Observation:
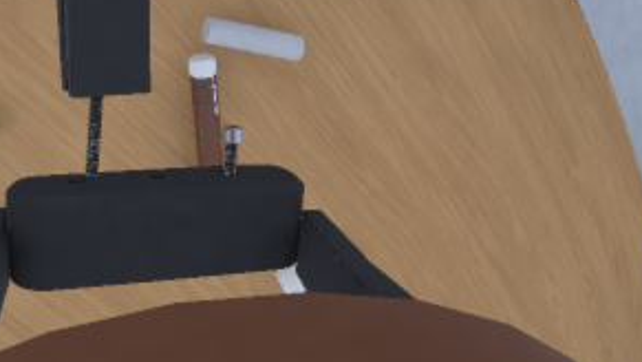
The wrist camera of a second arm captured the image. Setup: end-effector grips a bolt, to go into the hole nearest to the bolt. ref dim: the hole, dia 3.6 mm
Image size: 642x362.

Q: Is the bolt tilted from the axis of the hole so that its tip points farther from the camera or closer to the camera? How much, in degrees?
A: 0.6° closer
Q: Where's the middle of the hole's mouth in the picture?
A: [76, 180]
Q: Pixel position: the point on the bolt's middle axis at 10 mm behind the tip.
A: [94, 127]
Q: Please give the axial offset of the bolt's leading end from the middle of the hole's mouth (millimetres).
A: 0.9
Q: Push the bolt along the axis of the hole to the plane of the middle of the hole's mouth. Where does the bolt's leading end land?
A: [91, 179]
